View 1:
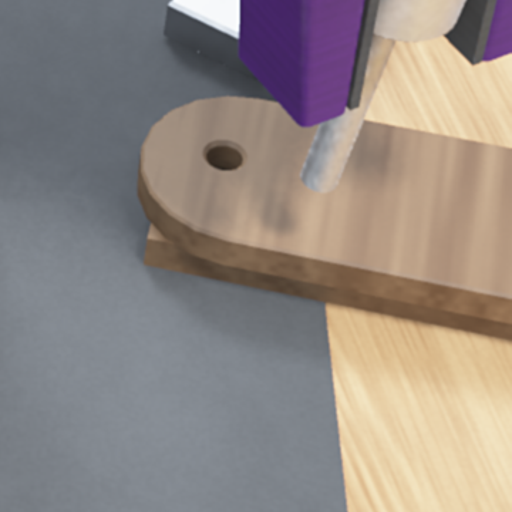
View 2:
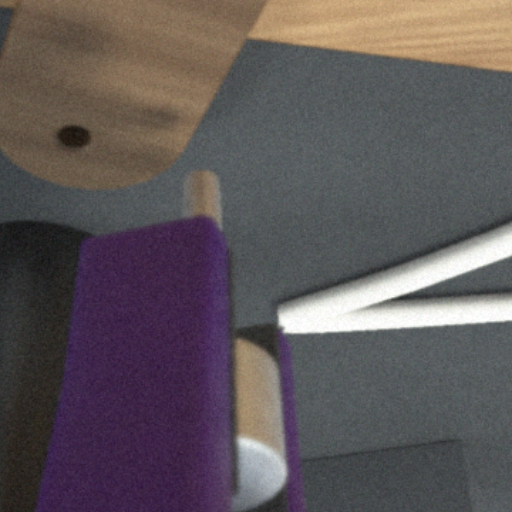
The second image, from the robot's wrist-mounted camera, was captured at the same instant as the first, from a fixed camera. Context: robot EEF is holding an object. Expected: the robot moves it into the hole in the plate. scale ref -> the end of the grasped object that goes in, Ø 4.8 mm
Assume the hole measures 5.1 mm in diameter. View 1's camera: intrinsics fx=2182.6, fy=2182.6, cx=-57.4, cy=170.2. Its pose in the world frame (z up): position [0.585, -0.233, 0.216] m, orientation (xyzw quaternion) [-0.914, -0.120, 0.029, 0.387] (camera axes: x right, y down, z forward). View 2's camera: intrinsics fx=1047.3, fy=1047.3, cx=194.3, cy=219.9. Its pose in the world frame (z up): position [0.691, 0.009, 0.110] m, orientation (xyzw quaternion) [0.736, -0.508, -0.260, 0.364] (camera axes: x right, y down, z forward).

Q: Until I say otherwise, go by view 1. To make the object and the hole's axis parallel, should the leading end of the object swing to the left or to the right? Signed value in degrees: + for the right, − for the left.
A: 6.8
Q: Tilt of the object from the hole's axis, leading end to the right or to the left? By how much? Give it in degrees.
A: left, 6.8°
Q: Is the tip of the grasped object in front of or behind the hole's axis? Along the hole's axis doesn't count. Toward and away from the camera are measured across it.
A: in front
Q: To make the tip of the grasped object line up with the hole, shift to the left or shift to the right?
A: left
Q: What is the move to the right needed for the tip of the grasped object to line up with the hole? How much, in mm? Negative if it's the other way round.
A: -12.6
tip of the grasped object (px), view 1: [318, 178]
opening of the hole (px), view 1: [225, 155]
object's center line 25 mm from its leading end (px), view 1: [377, 33]
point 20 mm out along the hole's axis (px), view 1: [245, 44]
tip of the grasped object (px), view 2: [201, 183]
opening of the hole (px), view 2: [74, 139]
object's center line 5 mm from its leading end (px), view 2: [202, 210]
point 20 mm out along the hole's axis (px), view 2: [61, 253]
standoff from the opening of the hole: 13.2 mm
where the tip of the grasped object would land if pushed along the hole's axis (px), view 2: [202, 109]
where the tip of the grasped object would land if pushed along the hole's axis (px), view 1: [302, 250]
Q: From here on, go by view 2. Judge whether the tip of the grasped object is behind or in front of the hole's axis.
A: in front
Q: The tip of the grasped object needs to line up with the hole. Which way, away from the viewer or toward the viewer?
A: away
